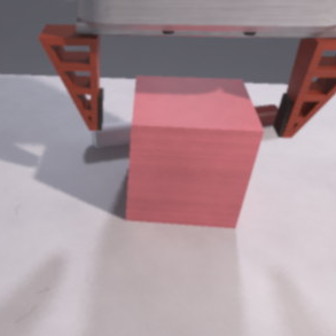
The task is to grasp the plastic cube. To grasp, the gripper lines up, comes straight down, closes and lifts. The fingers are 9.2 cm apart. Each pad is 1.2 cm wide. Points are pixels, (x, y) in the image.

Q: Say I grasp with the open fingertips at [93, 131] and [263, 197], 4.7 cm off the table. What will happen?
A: It slips out as the fingers close.
